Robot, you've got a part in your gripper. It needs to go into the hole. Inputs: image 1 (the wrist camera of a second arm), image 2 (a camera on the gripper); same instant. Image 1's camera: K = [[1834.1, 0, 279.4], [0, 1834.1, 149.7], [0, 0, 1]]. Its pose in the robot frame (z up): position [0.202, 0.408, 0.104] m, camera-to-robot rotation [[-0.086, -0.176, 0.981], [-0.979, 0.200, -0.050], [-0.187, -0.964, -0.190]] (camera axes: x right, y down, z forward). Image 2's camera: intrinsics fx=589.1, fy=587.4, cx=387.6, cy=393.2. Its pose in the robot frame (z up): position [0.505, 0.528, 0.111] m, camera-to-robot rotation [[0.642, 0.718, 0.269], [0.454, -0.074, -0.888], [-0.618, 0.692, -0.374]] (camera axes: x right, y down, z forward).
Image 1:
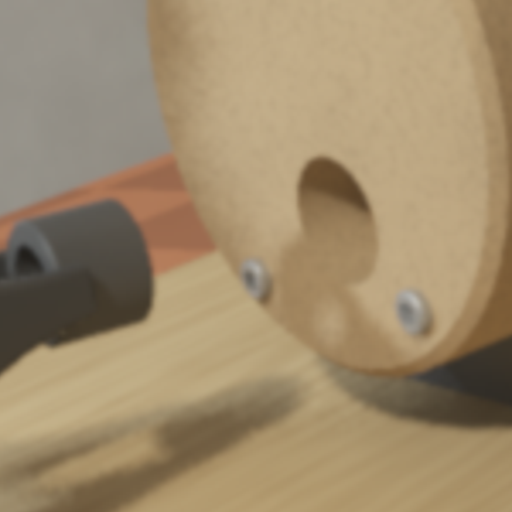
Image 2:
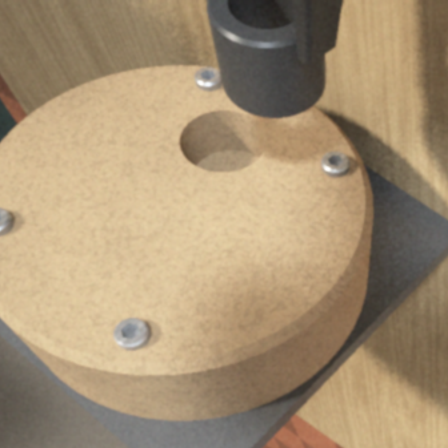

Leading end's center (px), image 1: (123,261)
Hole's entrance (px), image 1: (336,220)
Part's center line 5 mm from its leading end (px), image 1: (94,269)
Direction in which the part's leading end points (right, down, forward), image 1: [0.84, -0.21, 0.50]
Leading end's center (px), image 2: (274,79)
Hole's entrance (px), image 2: (223,140)
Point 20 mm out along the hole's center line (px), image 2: (207,64)
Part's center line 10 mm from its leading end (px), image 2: (268,31)
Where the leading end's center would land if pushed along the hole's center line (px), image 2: (284,181)
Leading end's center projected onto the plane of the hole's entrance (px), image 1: (266,212)

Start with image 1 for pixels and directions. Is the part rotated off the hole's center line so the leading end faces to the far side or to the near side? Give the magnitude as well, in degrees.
Near side, 1 deg

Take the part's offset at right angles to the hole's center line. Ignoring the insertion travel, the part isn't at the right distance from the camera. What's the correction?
Bring it closer to the camera.

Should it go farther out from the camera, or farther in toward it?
Farther in toward the camera, 19.0 mm.

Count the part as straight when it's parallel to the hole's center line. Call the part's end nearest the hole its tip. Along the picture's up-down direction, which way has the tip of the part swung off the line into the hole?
Downward

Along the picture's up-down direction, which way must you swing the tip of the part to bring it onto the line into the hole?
Upward

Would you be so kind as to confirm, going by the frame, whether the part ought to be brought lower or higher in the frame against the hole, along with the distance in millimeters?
Lower, 4.9 mm

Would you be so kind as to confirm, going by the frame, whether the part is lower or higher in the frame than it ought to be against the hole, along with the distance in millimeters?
Higher, 4.9 mm
